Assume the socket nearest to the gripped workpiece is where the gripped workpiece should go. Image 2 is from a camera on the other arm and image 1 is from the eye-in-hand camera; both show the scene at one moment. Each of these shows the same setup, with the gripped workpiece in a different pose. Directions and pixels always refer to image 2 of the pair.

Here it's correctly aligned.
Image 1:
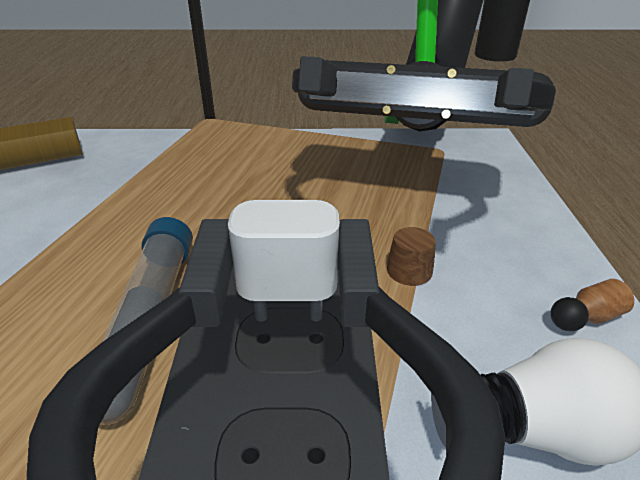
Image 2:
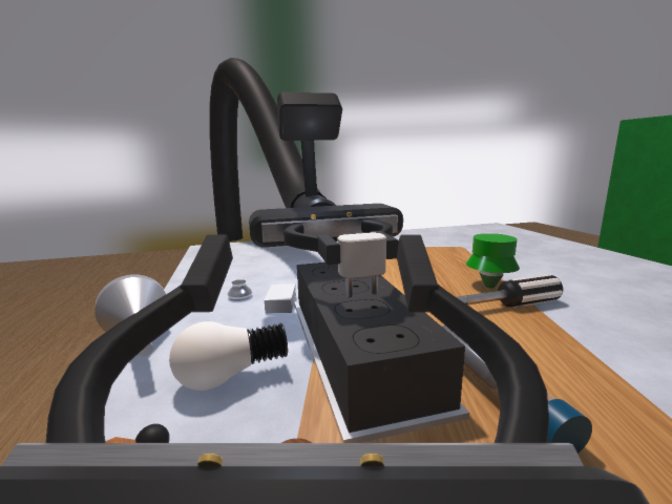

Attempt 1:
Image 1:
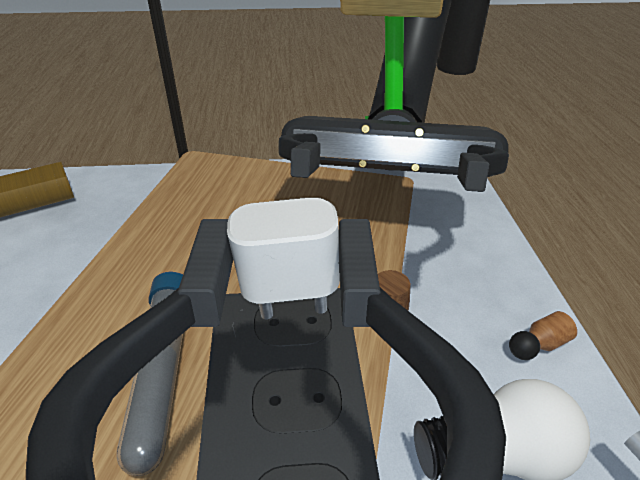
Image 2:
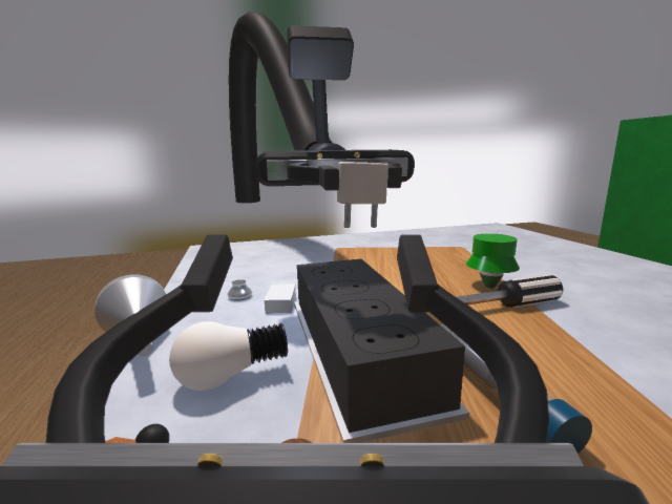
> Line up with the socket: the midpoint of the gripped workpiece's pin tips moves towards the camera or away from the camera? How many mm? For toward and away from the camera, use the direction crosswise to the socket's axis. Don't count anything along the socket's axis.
towards, 2.7 mm

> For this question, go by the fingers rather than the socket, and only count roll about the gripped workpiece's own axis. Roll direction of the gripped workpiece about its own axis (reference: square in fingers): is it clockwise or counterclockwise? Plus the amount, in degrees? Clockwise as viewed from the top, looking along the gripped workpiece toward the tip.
counterclockwise, 5.3°

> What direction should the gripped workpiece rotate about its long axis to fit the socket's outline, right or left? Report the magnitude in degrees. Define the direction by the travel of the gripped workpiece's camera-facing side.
left, 0.8°

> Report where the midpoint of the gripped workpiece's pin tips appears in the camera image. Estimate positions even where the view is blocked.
(360, 227)

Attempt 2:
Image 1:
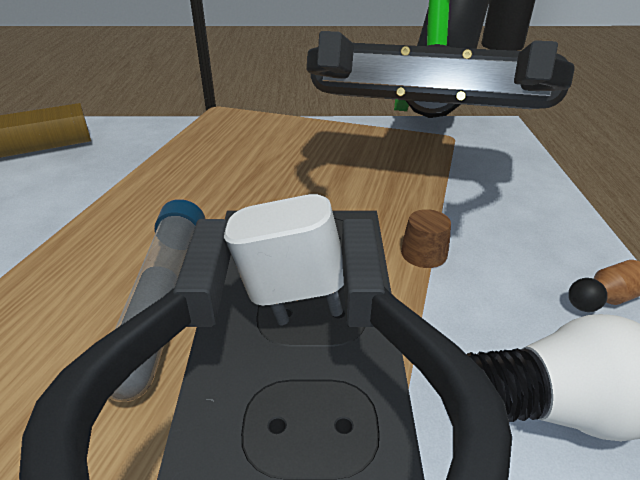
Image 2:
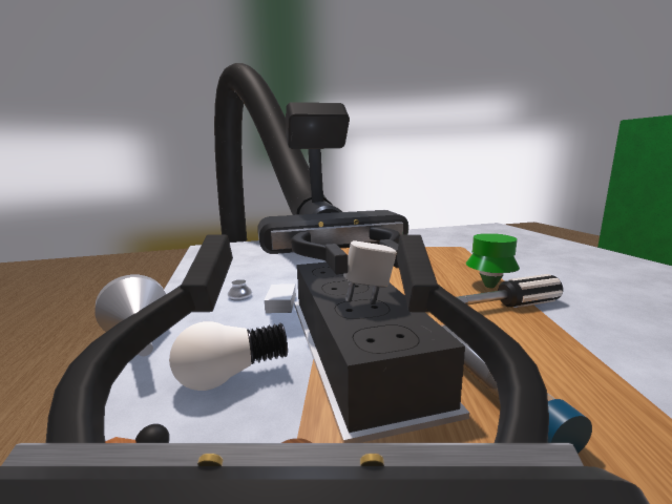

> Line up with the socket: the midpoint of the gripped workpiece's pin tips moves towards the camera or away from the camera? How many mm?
towards, 4.7 mm

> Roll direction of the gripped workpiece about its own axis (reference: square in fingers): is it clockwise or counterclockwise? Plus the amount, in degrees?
clockwise, 0.2°

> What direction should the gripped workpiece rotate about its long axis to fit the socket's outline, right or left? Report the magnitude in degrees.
0.0°

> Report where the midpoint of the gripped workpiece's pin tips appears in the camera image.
(360, 302)

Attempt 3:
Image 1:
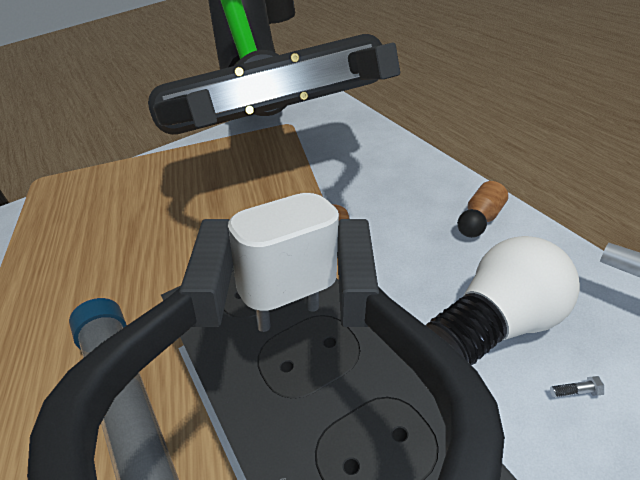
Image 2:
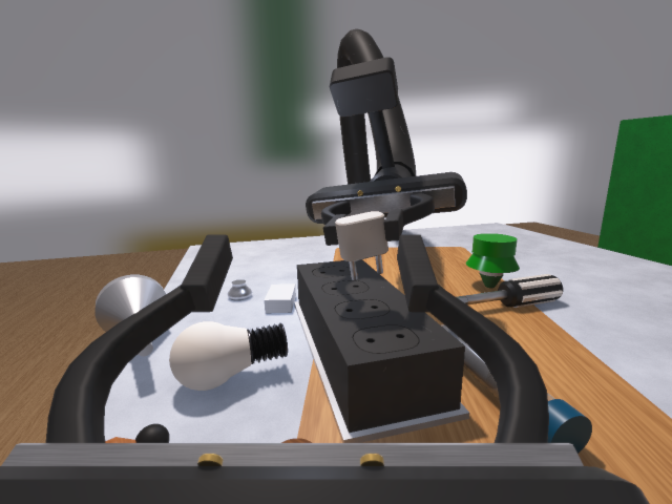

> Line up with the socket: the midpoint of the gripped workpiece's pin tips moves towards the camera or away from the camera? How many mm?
towards, 0.7 mm

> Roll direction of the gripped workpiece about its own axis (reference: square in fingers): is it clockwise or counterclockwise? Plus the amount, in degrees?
counterclockwise, 29.9°

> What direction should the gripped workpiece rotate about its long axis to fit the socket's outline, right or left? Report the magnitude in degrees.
0.0°

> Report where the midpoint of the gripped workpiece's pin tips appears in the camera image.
(367, 276)

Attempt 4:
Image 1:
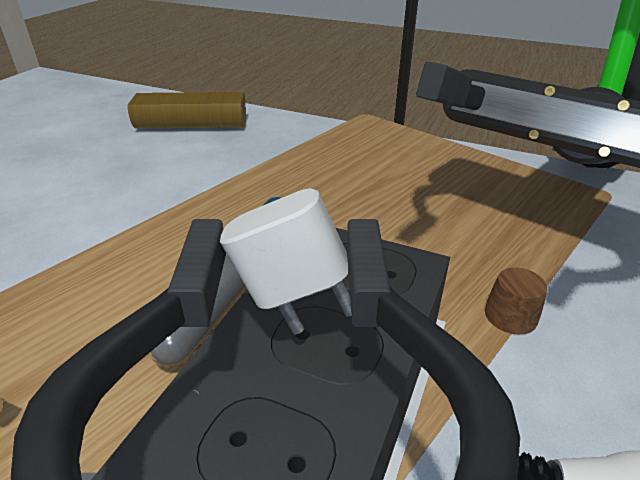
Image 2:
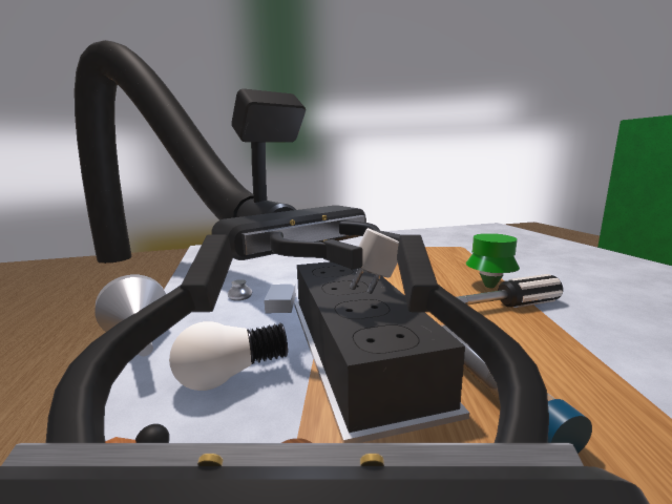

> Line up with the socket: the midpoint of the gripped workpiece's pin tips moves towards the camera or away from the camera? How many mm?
towards, 2.4 mm

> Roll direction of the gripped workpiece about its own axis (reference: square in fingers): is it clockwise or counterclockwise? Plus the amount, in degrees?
clockwise, 2.5°

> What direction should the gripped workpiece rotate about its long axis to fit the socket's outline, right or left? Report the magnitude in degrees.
left, 24.0°

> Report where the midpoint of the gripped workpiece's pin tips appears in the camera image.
(360, 290)
